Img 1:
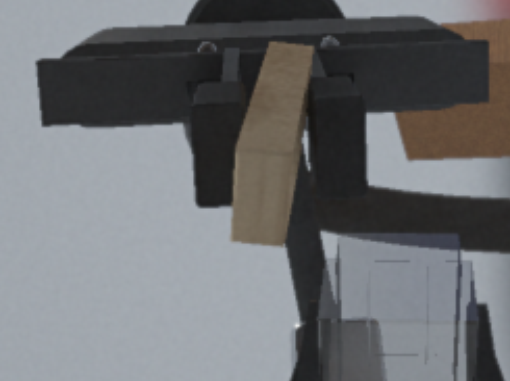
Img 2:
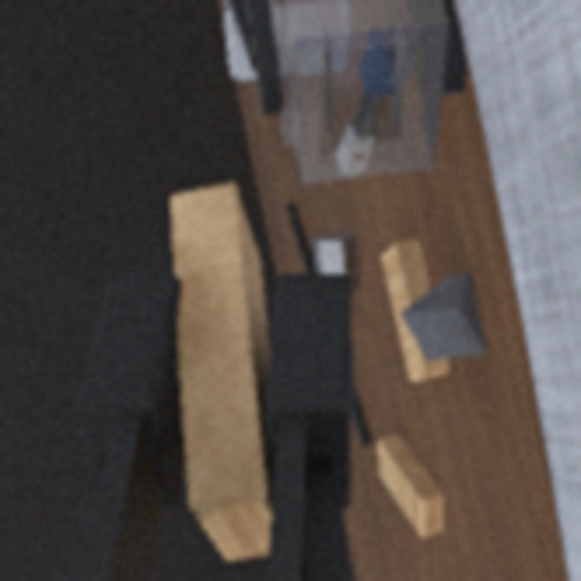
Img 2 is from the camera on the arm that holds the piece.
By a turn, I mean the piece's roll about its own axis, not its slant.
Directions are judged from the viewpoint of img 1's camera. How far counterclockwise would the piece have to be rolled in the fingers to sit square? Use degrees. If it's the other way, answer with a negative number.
6.5
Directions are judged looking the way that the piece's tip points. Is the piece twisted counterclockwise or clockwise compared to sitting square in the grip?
Counterclockwise
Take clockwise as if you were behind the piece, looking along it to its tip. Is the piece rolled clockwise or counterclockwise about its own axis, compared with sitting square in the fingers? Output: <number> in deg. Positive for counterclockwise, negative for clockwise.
6.5
